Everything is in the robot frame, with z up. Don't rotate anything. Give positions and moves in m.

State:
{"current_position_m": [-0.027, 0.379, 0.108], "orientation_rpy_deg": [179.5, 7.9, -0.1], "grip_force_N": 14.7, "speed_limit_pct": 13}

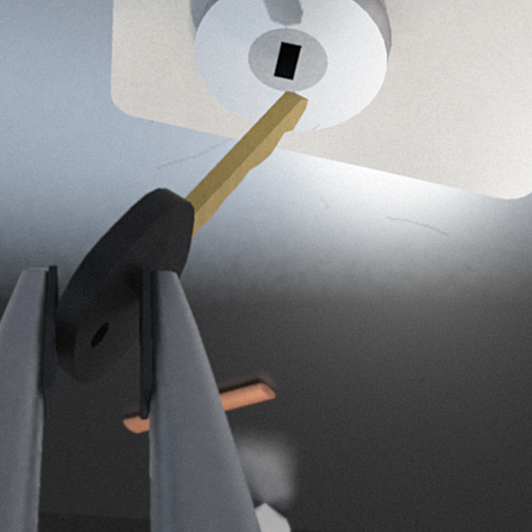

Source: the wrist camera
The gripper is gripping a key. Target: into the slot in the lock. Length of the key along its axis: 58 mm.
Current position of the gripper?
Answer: [-0.027, 0.379, 0.108]
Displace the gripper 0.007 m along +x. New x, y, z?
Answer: [-0.020, 0.379, 0.108]
